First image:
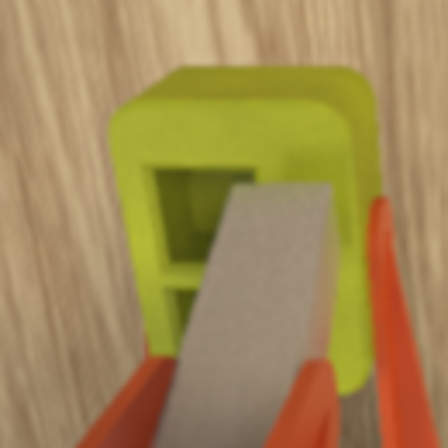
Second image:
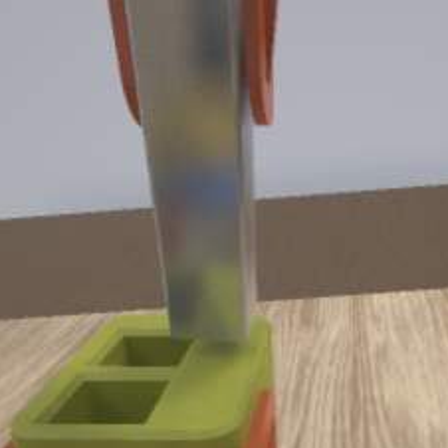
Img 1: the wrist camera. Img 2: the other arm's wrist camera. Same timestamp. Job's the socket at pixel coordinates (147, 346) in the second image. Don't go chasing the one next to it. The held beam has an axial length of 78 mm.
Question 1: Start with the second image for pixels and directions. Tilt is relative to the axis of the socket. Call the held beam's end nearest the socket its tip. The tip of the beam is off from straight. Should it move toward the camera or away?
toward
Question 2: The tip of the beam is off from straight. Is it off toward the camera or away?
away
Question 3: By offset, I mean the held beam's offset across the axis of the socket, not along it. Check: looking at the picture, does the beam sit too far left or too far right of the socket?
Too far right
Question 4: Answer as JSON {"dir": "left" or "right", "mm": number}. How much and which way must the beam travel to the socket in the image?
{"dir": "left", "mm": 18.7}
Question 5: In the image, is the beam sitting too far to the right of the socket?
Yes
